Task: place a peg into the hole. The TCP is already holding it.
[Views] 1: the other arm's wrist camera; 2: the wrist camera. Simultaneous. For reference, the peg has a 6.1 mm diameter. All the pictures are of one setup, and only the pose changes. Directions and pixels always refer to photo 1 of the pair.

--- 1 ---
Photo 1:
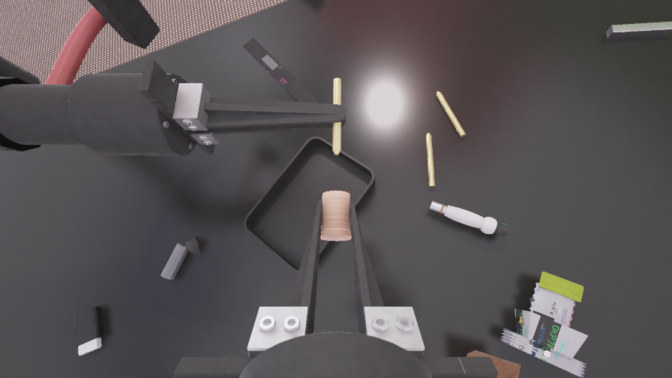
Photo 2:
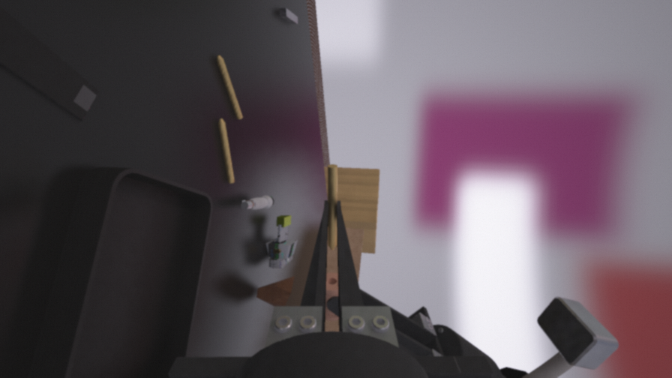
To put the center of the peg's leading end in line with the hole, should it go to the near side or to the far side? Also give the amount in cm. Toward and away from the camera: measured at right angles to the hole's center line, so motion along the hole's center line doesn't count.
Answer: 0.0 cm
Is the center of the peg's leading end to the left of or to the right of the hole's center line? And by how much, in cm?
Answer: 0.0 cm
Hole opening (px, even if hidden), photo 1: (336, 194)

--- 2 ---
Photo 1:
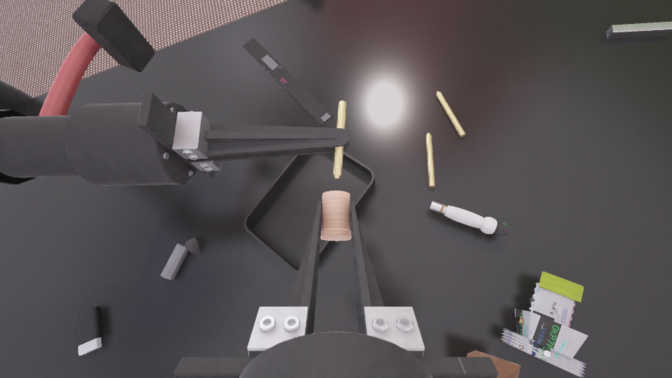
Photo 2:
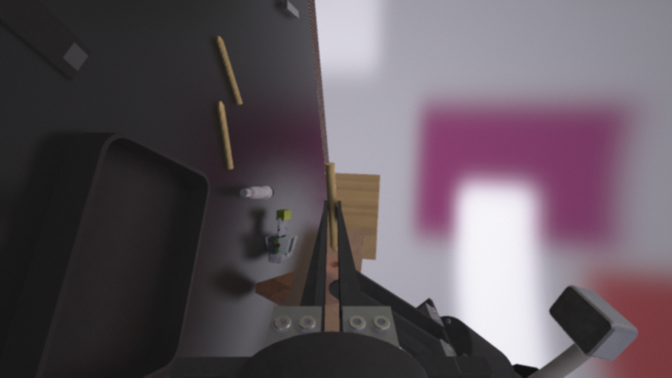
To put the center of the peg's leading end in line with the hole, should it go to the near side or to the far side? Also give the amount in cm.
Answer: 0.0 cm
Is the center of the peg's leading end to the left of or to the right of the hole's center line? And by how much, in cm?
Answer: 0.0 cm
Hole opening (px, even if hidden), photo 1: (336, 194)

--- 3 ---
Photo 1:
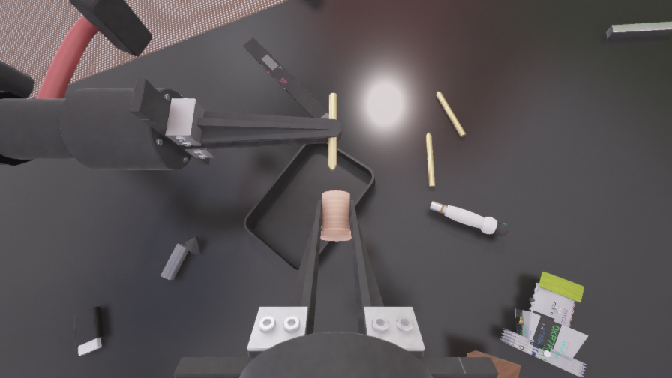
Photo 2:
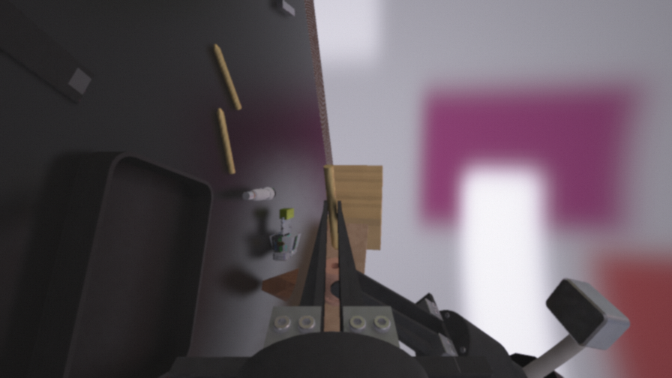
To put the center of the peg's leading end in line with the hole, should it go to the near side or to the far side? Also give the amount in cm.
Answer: 0.1 cm to the far side
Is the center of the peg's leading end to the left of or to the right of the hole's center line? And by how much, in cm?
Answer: 0.3 cm left
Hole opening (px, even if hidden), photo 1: (336, 194)
